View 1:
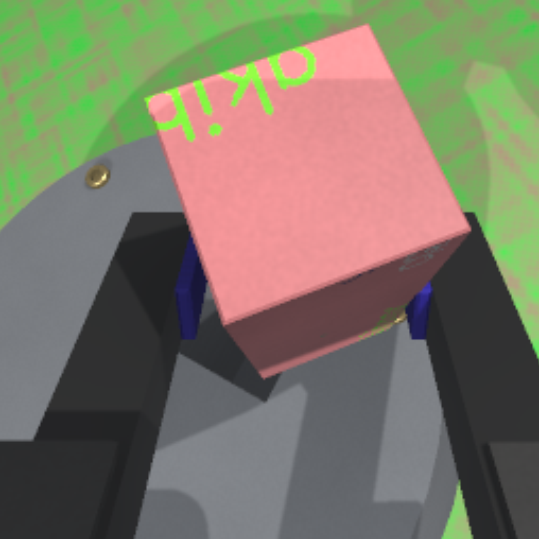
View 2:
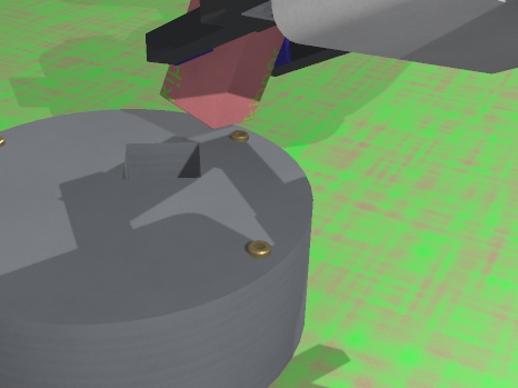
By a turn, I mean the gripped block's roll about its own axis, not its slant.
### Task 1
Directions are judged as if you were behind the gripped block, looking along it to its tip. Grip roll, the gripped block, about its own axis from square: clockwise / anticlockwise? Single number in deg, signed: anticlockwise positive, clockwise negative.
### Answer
+21

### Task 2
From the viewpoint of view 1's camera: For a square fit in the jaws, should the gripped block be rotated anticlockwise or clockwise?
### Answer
clockwise

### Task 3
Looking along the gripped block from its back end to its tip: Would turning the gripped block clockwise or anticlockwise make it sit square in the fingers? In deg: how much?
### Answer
clockwise, 21 degrees

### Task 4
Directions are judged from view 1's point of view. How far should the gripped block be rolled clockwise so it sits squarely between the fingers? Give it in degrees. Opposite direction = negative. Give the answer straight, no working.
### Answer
+21
